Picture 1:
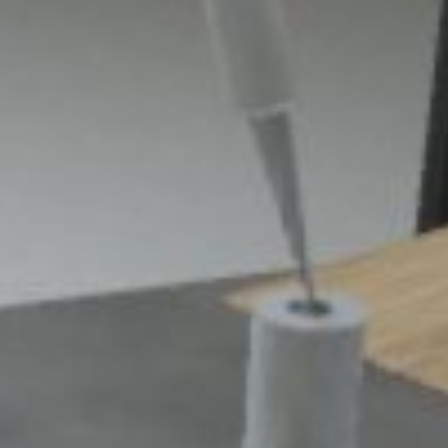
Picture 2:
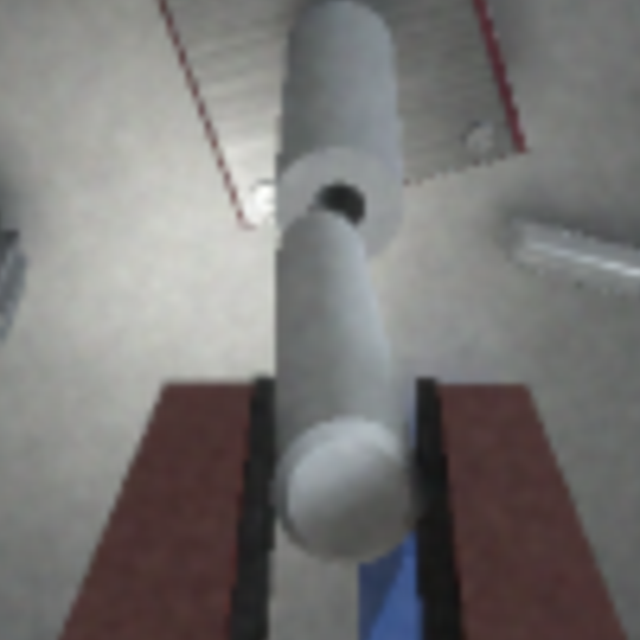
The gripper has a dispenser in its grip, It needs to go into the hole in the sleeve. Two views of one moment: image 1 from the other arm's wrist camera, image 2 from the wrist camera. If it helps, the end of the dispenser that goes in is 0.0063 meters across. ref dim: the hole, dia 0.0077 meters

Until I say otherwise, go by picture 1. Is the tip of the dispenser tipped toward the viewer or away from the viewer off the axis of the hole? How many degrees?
7.4° away

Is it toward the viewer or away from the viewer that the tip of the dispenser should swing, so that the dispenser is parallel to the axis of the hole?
toward

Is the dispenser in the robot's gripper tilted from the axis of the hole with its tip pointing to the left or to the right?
right

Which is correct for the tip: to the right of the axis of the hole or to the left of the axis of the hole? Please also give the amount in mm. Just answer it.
0.0 mm

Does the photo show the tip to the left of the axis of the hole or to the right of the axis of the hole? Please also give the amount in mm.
0.0 mm

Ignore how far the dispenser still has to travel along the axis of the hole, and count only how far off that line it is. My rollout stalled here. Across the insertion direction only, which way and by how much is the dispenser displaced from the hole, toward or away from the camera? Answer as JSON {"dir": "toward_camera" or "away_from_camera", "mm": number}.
{"dir": "toward_camera", "mm": 4.0}

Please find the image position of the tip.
(311, 299)

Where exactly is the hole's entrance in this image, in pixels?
(310, 308)

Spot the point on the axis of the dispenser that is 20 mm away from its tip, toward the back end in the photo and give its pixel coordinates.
(283, 179)

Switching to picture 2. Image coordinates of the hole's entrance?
(338, 207)

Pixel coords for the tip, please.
(314, 204)

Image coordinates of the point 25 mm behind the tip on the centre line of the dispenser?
(318, 240)

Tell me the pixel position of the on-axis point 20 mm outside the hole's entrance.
(338, 281)

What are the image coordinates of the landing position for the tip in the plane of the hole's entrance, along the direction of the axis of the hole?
(314, 194)

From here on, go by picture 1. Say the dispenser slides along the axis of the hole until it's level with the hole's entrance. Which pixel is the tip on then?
(309, 317)

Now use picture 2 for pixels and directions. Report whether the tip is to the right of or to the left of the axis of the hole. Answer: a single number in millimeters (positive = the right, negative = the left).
-3.4

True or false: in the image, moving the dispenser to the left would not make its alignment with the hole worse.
False
